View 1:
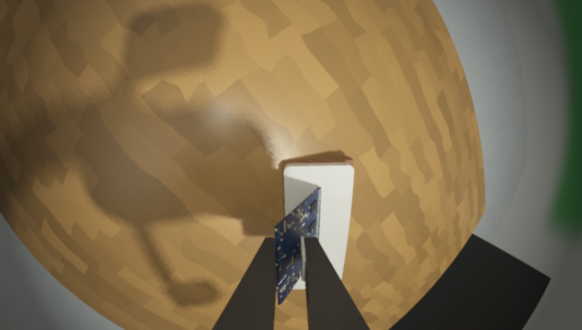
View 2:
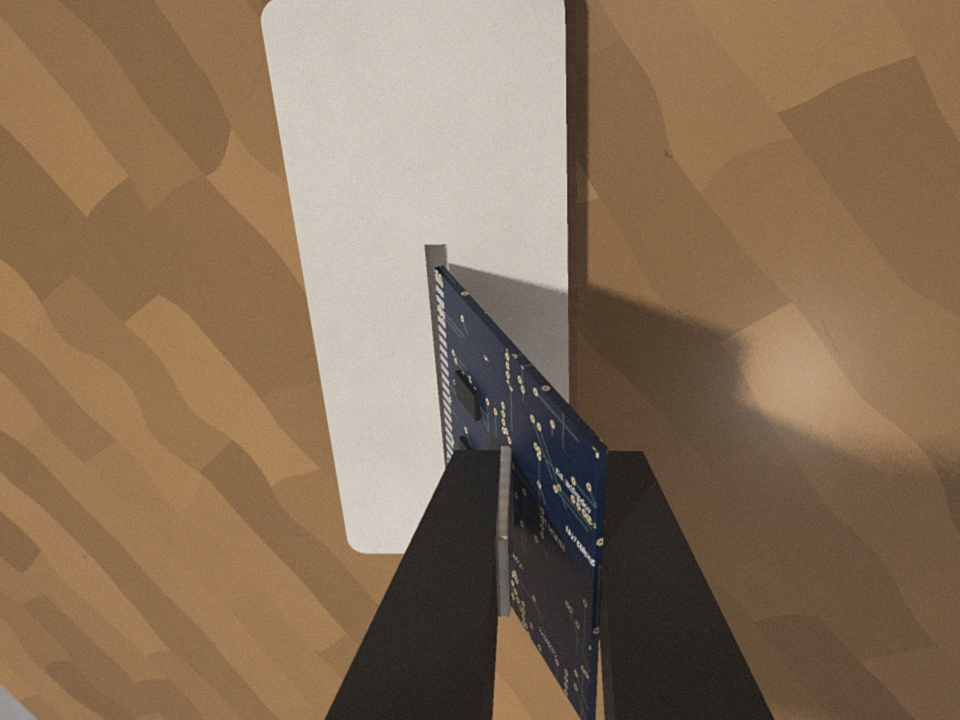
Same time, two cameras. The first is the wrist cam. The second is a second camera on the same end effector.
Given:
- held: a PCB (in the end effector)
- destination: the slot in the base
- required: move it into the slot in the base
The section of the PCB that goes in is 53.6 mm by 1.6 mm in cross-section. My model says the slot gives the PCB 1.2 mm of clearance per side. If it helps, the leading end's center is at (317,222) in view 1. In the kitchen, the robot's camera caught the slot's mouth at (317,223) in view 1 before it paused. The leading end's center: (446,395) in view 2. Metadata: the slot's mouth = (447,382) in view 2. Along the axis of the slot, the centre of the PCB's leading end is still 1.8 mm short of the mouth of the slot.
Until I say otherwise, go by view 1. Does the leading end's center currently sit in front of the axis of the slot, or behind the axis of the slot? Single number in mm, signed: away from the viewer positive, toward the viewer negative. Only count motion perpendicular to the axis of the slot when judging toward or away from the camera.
-2

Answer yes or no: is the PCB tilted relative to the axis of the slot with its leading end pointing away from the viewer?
yes

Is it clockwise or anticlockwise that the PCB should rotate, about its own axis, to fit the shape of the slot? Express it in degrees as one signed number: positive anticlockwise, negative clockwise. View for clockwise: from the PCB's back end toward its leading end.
+1

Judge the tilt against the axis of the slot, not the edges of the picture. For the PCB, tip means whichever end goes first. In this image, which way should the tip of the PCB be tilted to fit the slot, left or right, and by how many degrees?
Left, 25 degrees
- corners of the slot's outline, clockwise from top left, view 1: (315,187), (321,187), (318,253), (313,253)
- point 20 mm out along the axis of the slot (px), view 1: (320,239)
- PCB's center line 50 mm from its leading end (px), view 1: (284,264)
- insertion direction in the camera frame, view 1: [0.00, -0.26, 0.97]
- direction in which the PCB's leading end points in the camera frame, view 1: [0.44, -0.21, 0.87]
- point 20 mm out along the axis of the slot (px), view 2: (437,445)
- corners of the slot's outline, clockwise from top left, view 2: (424,244), (446,244), (467,499), (448,499)
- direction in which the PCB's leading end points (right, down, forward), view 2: [-0.39, -0.48, 0.79]
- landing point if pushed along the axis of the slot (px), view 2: (447,390)
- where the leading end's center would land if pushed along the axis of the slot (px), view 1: (317,221)

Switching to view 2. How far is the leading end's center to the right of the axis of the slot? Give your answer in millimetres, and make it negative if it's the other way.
0
